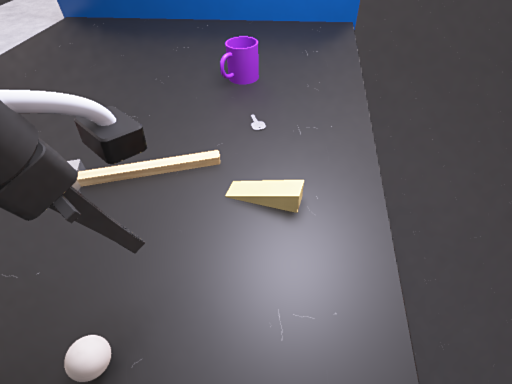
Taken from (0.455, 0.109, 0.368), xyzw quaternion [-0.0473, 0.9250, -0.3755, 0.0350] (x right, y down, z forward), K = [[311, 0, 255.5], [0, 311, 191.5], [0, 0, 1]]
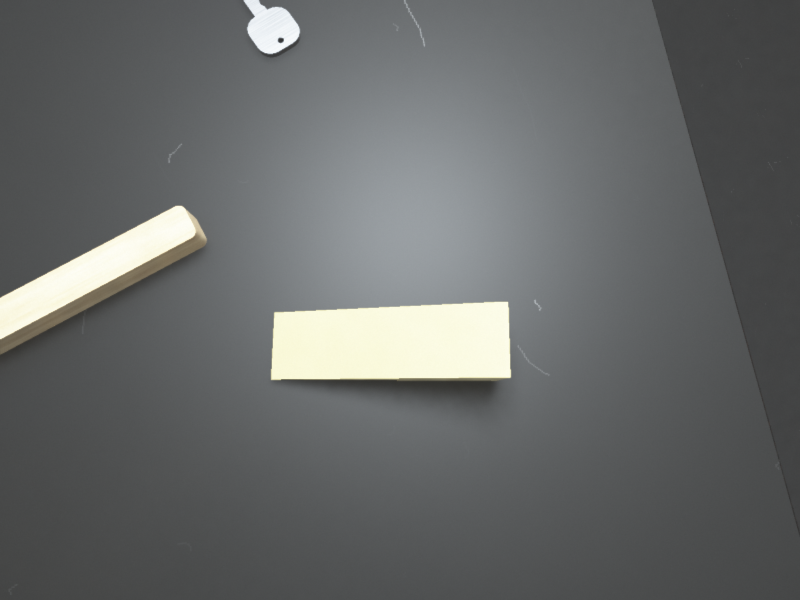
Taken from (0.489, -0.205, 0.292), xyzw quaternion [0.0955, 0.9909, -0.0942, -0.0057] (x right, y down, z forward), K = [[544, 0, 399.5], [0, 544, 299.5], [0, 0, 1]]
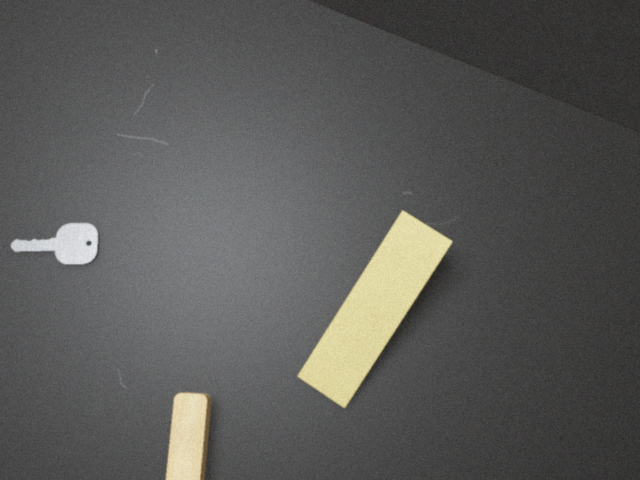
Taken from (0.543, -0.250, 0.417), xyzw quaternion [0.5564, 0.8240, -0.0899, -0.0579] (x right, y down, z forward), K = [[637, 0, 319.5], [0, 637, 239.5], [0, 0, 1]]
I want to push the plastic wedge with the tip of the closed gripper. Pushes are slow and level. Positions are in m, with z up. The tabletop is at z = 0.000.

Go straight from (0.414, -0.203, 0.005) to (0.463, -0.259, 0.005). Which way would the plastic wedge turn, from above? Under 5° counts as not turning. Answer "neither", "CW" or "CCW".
CCW
